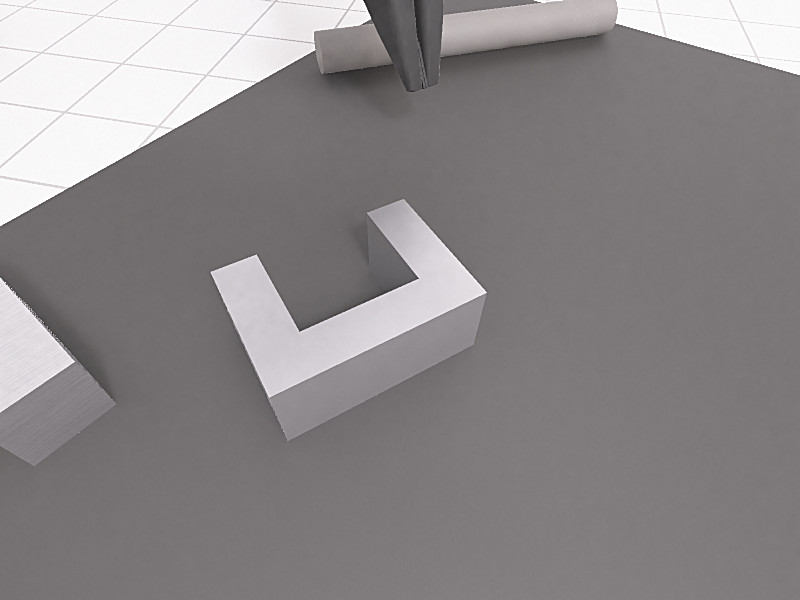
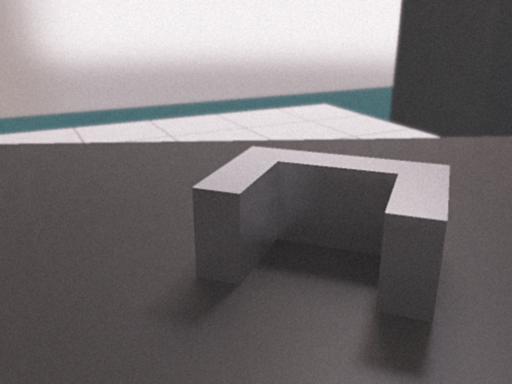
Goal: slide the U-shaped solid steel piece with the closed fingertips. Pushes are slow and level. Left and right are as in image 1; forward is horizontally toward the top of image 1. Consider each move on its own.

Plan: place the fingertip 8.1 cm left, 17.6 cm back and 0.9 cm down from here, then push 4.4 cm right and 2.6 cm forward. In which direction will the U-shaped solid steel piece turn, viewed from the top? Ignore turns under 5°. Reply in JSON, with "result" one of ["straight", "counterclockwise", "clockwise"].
{"result": "counterclockwise"}

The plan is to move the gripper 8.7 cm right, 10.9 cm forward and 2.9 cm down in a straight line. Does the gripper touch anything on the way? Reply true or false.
true

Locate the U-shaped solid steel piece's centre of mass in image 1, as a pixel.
(357, 321)
